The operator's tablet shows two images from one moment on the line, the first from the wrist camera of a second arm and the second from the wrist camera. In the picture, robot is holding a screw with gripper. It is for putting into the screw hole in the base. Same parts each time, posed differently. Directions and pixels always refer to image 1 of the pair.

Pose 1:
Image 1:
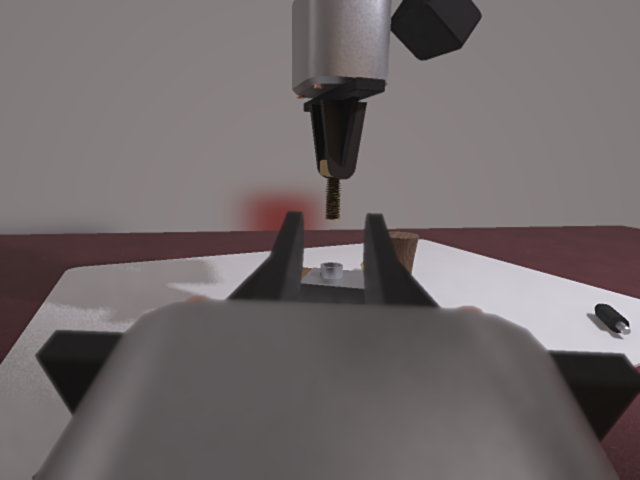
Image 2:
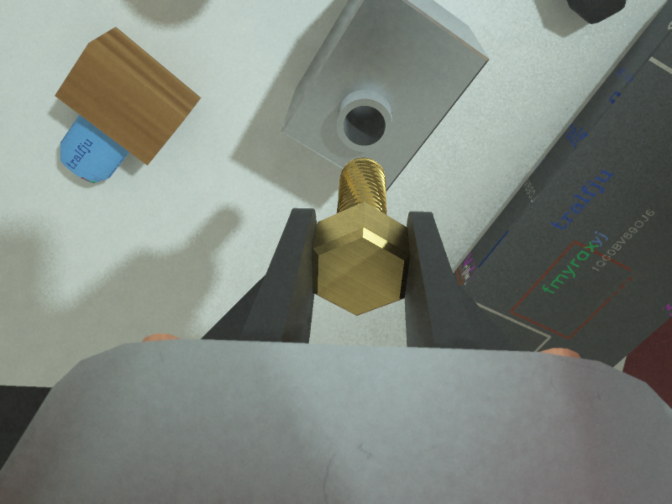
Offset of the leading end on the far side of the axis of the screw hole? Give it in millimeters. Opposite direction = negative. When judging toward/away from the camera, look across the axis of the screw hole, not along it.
0.0
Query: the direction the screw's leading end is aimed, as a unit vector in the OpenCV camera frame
[-0.02, 0.98, 0.20]
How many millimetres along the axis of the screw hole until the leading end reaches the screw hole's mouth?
29.8 mm

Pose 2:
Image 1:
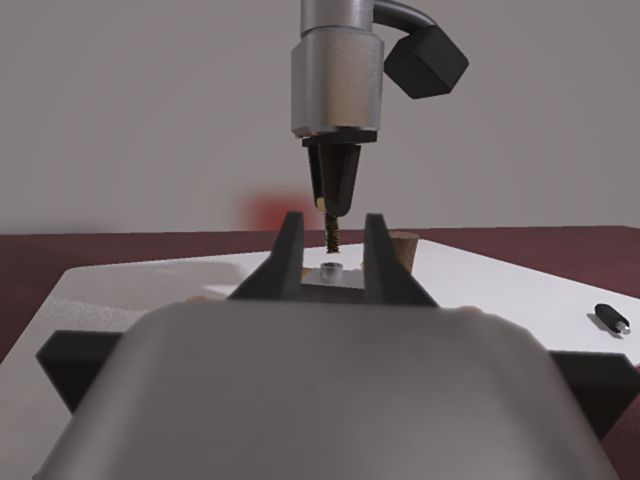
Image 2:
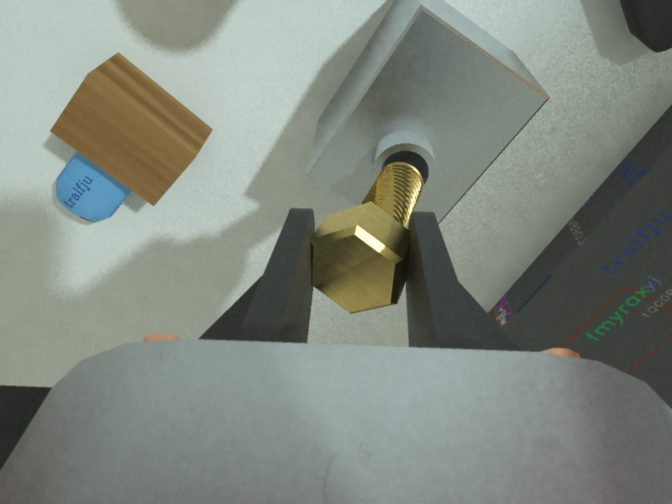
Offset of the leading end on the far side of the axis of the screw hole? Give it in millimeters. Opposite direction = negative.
1.6
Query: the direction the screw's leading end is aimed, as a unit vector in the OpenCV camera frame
[0.05, 1.00, -0.06]
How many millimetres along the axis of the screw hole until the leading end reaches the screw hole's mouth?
7.3 mm

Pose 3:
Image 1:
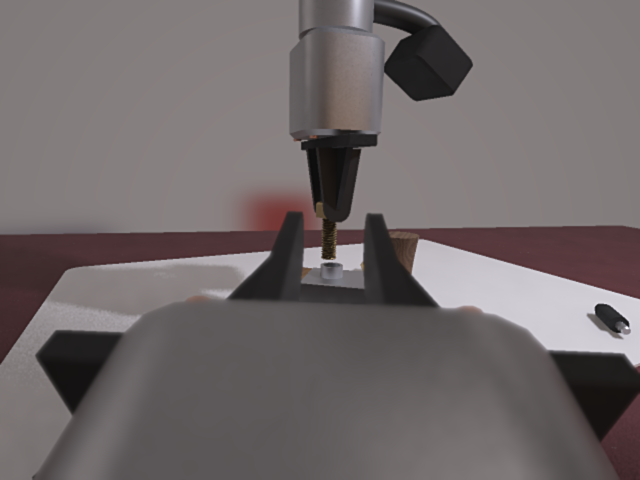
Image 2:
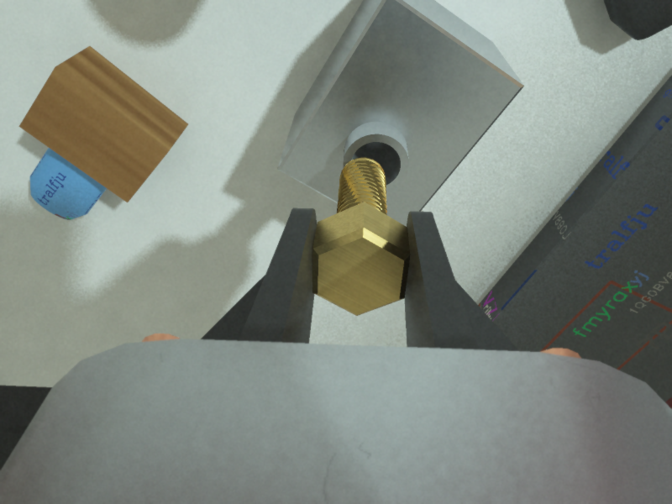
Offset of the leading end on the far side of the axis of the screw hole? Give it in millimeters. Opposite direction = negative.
2.2
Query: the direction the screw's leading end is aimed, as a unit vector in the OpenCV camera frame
[-0.02, 0.98, 0.20]
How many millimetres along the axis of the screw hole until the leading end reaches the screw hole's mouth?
3.9 mm

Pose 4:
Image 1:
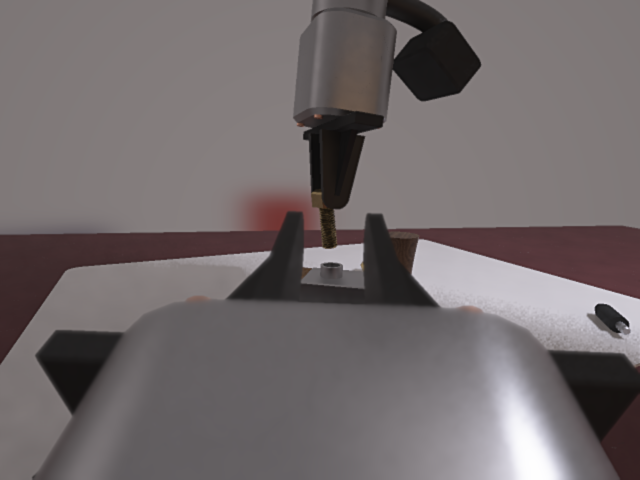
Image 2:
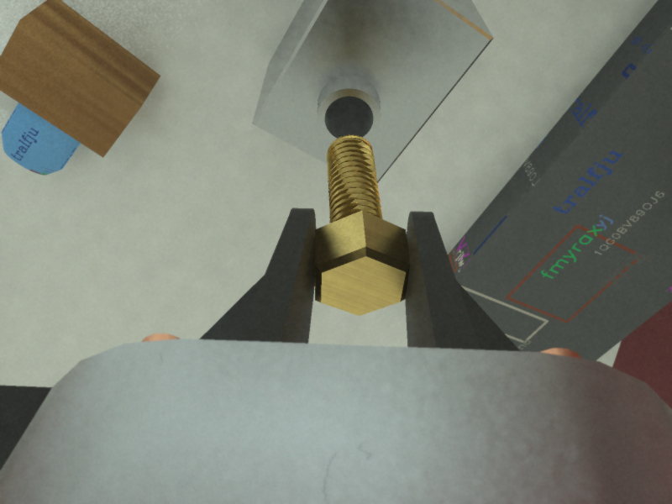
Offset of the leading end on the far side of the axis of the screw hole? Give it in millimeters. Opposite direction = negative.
-0.7
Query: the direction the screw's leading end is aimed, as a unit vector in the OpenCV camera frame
[0.09, 0.95, 0.29]
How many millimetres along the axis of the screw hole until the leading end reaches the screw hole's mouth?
12.2 mm
